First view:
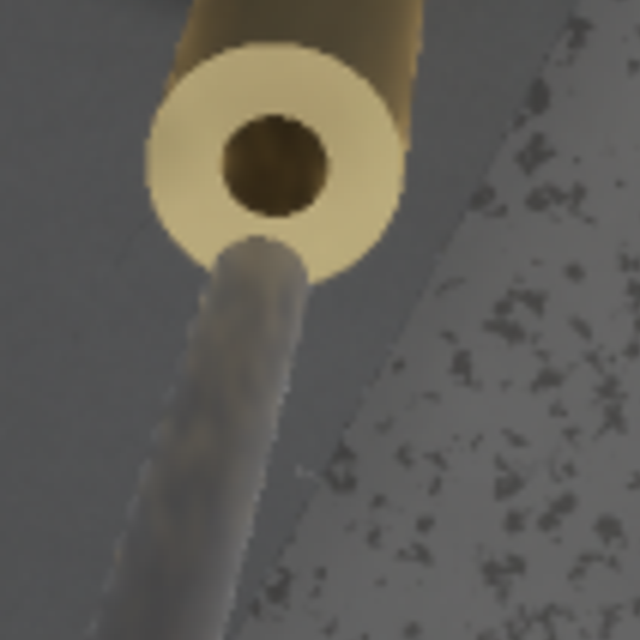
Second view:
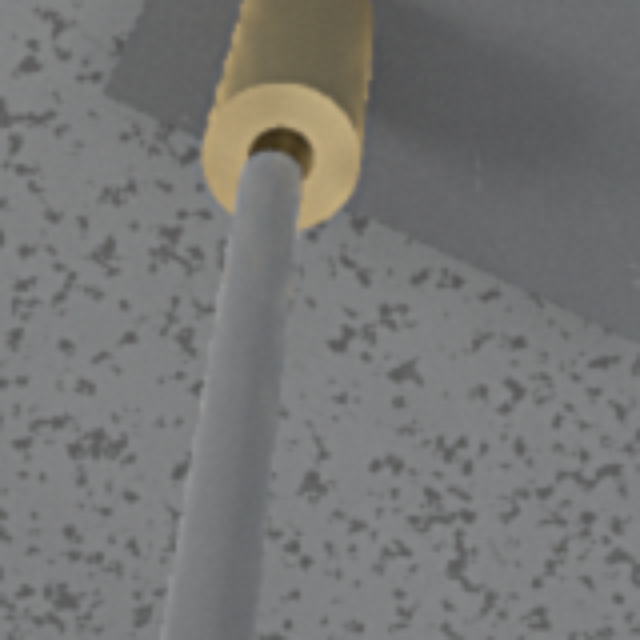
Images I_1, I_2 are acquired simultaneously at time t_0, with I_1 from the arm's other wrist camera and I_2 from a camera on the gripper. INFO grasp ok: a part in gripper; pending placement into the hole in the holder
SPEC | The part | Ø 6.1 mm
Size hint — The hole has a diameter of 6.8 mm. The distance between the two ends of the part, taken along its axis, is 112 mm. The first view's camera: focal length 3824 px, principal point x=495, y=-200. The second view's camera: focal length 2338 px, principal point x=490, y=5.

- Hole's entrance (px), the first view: x=274, y=166
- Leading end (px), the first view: x=258, y=285
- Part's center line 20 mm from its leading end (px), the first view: x=223, y=407
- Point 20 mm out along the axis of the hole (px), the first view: x=249, y=281
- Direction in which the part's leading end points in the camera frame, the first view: [0.03, -0.21, 0.98]
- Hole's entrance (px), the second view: x=281, y=157
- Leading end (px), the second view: x=271, y=180
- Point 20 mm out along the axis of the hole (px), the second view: x=266, y=234
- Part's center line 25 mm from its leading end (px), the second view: x=255, y=295
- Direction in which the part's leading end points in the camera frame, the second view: [-0.03, -0.32, 0.95]
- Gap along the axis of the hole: 13 mm
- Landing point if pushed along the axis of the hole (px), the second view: x=280, y=132
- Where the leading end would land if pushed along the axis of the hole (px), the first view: x=275, y=208
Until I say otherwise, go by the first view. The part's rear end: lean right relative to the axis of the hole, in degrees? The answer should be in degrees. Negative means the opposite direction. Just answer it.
-1.4
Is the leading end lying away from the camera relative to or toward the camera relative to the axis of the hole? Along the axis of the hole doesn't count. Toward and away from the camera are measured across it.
Away
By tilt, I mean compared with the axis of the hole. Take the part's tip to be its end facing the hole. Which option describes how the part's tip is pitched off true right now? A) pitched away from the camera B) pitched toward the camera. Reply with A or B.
A
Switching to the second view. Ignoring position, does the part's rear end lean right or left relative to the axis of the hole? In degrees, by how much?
1.4° right
